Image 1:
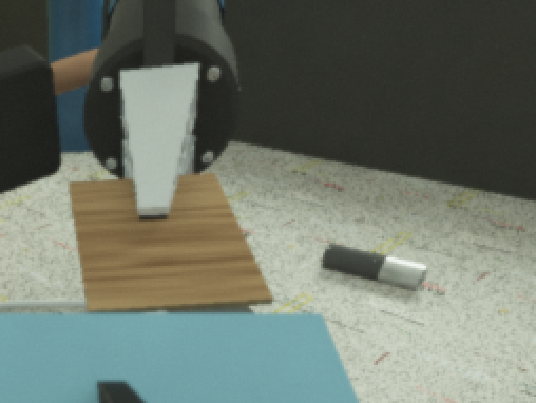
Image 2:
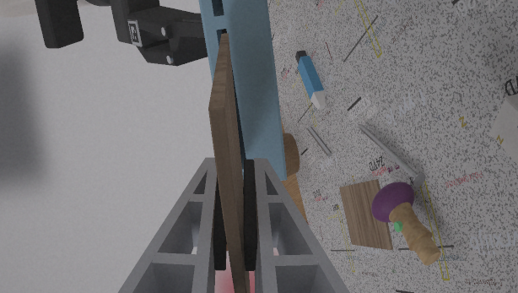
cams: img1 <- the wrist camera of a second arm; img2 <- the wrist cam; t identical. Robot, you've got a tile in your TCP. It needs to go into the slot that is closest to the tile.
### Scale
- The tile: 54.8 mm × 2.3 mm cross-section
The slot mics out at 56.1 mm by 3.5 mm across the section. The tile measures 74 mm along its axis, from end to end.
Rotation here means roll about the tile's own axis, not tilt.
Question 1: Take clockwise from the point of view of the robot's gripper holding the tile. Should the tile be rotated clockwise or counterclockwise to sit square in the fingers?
Clockwise

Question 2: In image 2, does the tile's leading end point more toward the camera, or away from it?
Away
